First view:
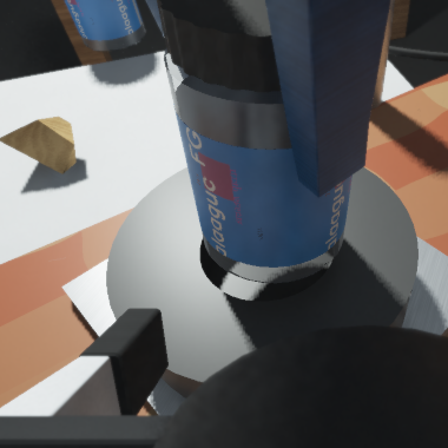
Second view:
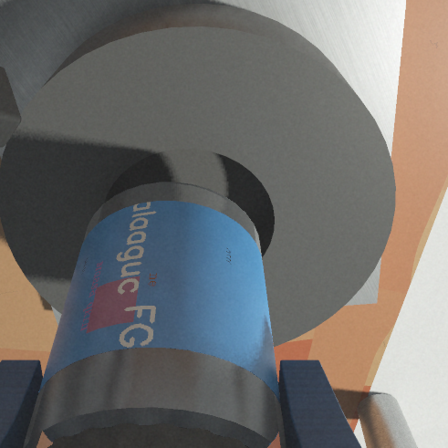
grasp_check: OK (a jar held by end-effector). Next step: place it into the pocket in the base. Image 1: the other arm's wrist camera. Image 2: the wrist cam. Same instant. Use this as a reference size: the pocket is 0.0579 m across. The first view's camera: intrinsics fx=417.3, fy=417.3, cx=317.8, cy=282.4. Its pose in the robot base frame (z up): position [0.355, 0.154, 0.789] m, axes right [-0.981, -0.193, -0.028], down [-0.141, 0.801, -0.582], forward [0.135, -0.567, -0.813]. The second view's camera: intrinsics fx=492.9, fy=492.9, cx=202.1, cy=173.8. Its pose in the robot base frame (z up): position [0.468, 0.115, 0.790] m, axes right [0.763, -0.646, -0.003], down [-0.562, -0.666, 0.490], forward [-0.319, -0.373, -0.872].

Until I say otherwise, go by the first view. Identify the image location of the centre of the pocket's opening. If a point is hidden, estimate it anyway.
(267, 244)
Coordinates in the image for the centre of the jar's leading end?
(274, 233)
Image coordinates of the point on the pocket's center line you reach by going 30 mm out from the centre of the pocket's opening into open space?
(257, 190)
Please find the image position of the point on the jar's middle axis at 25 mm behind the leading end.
(272, 182)
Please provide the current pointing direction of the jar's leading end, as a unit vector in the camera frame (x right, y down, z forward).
[-0.05, 0.63, 0.77]
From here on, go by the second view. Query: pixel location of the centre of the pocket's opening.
(188, 225)
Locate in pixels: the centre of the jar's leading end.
(172, 248)
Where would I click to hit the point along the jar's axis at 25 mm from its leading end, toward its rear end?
(168, 310)
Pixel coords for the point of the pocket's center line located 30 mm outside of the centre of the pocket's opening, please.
(185, 287)
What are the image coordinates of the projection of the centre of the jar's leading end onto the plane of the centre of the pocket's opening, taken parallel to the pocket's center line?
(174, 229)
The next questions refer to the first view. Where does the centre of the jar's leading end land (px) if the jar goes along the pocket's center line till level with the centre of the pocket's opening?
(277, 248)
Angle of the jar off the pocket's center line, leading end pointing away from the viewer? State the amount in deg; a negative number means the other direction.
-3
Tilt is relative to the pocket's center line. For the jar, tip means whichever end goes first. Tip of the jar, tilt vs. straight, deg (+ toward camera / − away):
3°
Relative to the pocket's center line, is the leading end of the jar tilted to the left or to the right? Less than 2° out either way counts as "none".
Left
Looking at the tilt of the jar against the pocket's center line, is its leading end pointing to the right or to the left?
Left
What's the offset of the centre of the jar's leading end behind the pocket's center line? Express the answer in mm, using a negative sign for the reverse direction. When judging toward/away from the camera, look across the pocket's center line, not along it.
-3
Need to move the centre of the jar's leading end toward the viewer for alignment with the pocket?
No
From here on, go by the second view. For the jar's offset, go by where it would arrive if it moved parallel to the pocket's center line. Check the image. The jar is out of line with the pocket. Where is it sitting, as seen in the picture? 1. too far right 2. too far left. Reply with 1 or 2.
2
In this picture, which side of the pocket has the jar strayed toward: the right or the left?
It has strayed toward the left.
